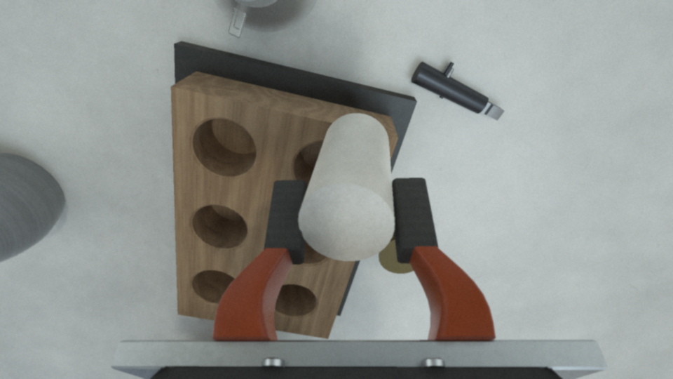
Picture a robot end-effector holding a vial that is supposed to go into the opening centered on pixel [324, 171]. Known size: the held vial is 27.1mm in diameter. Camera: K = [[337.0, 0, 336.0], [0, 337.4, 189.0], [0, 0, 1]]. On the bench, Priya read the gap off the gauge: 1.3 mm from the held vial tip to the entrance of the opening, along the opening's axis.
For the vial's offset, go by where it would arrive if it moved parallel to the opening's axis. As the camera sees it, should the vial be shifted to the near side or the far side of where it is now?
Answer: the far side
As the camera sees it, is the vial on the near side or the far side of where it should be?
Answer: the near side
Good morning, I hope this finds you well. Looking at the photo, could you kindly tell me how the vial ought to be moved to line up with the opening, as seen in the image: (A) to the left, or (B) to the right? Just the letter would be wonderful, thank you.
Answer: A
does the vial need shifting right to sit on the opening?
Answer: no
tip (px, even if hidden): (356, 143)
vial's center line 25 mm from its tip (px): (352, 171)
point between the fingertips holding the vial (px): (349, 188)
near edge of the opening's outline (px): (324, 142)
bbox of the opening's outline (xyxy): [293, 142, 354, 197]
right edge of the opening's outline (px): (354, 172)
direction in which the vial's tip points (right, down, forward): [0.10, -0.52, 0.85]
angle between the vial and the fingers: 22°
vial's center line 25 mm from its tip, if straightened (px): (358, 171)
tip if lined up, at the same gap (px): (323, 172)
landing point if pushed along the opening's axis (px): (356, 142)
